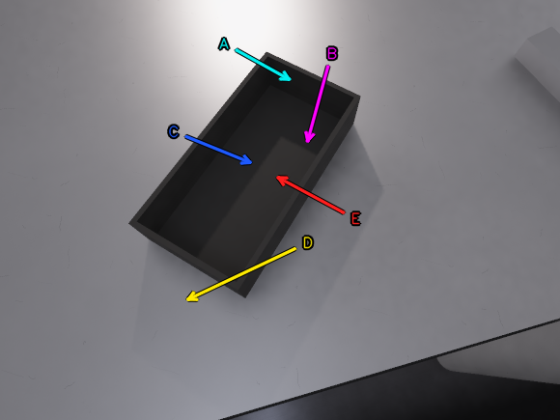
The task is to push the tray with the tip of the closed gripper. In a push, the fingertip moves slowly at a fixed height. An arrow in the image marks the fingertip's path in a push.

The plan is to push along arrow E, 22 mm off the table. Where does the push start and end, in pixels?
From [343, 212] to [278, 177]

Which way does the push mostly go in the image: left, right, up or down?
left

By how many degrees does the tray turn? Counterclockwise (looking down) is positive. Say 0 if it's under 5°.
0
